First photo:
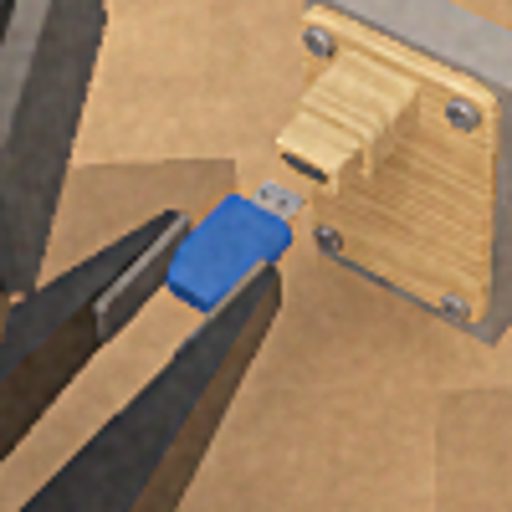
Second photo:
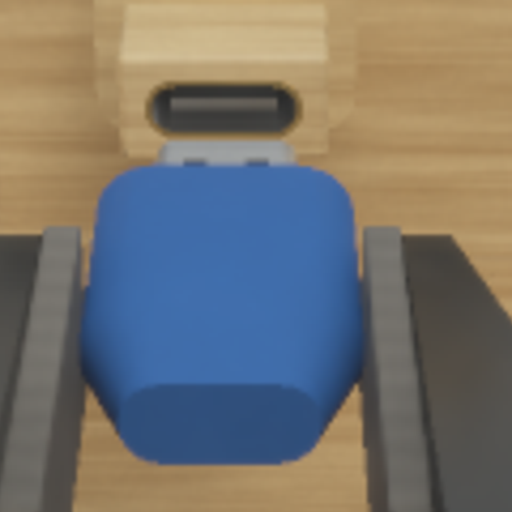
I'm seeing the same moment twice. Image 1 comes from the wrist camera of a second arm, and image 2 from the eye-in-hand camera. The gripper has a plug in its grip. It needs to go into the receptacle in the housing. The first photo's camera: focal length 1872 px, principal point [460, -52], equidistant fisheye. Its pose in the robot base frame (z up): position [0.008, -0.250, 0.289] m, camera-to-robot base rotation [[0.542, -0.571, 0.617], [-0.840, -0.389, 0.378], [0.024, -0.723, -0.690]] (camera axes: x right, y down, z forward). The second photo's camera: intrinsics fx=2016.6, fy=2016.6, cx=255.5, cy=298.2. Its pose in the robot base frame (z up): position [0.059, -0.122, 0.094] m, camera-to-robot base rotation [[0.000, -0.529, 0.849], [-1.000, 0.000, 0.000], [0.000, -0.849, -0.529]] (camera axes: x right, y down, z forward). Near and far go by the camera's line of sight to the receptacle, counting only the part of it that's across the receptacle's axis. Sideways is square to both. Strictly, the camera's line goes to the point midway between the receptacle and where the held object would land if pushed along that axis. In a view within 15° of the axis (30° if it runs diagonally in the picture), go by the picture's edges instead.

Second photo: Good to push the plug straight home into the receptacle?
Yes. It's lined up and straight, so slide it straight in.
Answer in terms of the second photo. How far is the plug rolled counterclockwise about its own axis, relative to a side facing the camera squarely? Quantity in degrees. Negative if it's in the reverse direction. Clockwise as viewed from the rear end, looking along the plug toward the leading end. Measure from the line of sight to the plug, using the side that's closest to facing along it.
2
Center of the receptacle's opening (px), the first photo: [305, 168]
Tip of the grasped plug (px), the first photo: [285, 191]
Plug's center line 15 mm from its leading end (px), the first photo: [232, 248]
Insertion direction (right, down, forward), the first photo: [0.54, -0.57, 0.62]
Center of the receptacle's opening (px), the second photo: [224, 109]
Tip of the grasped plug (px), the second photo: [226, 157]
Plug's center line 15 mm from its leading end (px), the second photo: [223, 290]
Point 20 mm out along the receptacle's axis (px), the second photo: [218, 277]
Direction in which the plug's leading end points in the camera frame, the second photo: [0.00, -0.53, 0.85]
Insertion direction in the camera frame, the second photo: [0.00, -0.53, 0.85]
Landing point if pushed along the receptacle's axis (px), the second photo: [228, 109]
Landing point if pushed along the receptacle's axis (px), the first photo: [306, 168]
